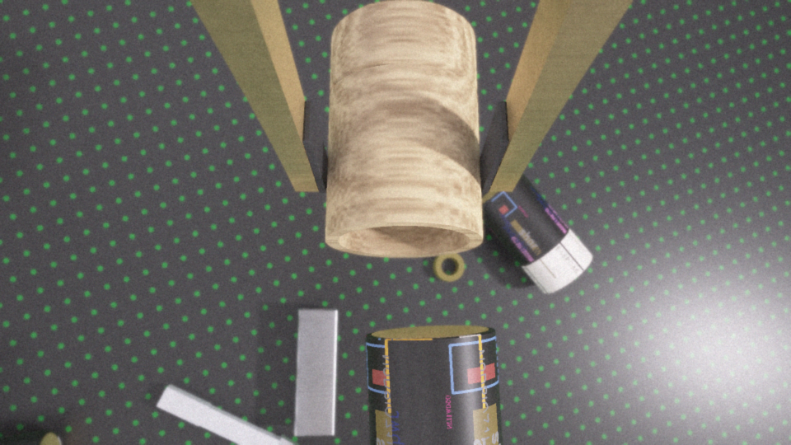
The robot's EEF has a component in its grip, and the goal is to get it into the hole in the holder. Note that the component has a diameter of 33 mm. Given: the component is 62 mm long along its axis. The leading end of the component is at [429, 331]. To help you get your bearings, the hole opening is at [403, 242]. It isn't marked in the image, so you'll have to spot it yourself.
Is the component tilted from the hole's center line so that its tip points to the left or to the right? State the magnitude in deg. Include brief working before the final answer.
Tip at [429, 331]
20 mm back along its center line: [434, 411]
If it were straight, that would be at [430, 413]
The difference has a component of 3.6 px to the right
At about 4.03 px/mm, that's 3.6 / 4.03 = 0.9 mm
Its rear end leans asin(0.9 / 20) = 3° that way, so its tip points to the left
Answer: 3° left

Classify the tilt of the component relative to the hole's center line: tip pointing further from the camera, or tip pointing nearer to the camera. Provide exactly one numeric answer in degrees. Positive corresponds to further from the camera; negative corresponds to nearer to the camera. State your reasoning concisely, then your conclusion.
If it were straight, the component would be seen about 86° from end-on
It's seen about 95° from end-on
Its rear end leans 95 - 86 = 9° further from the camera, so its tip points nearer to the camera
Answer: -9

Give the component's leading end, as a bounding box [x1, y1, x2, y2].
[365, 324, 495, 338]

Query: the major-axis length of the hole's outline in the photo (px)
132

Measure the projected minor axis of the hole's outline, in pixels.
30

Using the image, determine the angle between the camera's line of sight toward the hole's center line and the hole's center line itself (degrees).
77

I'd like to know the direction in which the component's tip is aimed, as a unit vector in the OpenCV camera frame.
[-0.05, -0.99, 0.09]

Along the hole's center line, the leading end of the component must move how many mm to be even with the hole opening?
23.7 mm

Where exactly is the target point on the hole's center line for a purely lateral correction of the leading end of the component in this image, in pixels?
[404, 331]

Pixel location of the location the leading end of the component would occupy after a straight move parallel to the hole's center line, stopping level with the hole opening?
[428, 240]

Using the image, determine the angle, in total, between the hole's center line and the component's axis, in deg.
10
